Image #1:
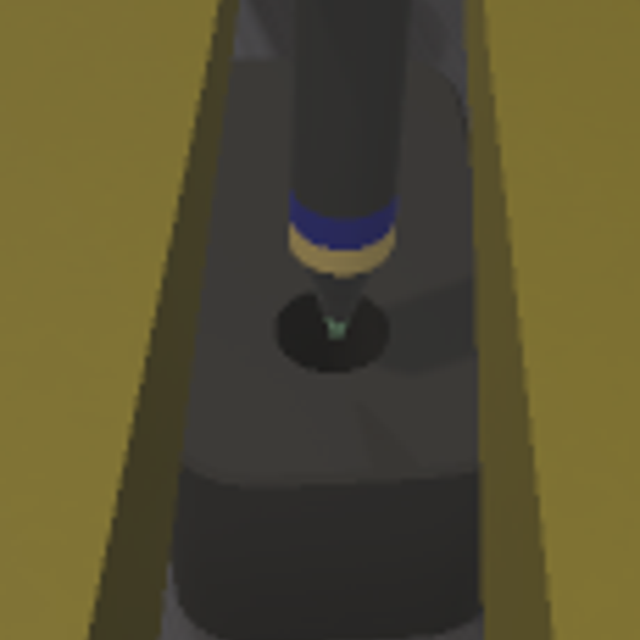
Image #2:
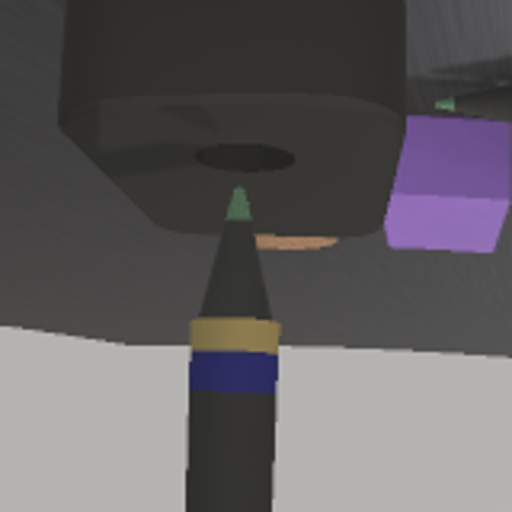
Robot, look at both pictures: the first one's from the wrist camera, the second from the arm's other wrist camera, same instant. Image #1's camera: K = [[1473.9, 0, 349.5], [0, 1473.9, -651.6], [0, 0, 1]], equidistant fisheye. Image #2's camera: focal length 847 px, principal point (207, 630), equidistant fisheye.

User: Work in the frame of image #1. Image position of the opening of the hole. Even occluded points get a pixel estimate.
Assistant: (332, 330)
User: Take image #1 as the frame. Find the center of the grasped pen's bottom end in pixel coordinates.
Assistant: (336, 334)
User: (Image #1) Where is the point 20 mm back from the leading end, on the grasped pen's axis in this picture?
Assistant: (342, 212)
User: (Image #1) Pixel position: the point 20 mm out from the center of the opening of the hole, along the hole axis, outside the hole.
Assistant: (337, 213)
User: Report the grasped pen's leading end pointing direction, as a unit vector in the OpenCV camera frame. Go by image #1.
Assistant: [-0.03, 0.97, 0.24]
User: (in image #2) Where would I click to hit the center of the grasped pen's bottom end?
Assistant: (239, 188)
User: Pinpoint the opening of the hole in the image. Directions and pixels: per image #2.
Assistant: (244, 158)
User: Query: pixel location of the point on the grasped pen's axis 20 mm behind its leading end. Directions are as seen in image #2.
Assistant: (234, 354)
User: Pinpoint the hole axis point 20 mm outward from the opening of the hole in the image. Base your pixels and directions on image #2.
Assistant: (239, 314)
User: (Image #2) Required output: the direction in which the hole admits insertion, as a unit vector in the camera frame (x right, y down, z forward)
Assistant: [0.03, -0.97, -0.25]
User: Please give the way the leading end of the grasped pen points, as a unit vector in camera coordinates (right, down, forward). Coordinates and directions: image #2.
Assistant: [0.03, -0.97, -0.25]
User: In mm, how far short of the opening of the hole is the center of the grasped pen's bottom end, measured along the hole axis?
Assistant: 5.3 mm
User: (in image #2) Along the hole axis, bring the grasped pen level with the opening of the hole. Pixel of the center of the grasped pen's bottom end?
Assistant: (240, 147)
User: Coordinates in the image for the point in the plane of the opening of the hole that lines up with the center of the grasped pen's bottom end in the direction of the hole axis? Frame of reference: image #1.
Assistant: (335, 362)
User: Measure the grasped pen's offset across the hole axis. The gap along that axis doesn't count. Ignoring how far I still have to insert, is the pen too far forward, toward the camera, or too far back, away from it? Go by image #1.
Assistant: It's too far forward.
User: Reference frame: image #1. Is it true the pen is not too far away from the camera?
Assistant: Yes
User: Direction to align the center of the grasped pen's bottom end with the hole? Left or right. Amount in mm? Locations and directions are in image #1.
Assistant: 0.5 mm left
